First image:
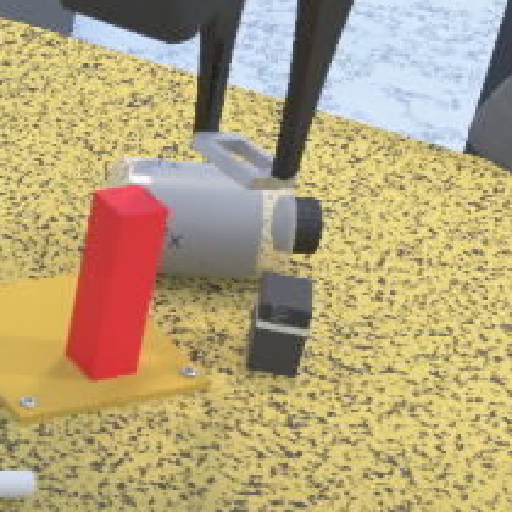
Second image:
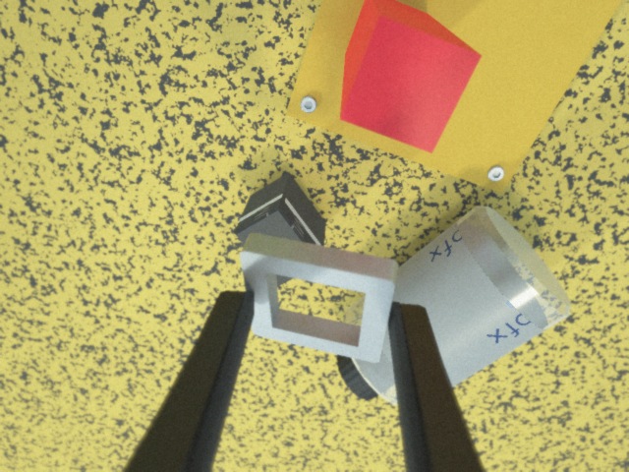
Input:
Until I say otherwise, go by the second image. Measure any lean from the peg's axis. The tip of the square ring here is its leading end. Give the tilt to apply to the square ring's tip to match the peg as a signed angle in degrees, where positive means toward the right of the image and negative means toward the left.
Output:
-12°
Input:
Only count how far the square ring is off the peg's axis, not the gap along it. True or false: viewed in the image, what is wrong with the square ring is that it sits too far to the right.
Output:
False
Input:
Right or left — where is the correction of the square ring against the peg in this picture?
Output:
Right
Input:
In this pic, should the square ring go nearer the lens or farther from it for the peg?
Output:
Nearer
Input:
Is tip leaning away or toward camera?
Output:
toward
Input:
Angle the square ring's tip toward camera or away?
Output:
away
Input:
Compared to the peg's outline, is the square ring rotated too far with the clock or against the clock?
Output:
against
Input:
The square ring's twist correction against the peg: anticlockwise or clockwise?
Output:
The twist correction is clockwise.
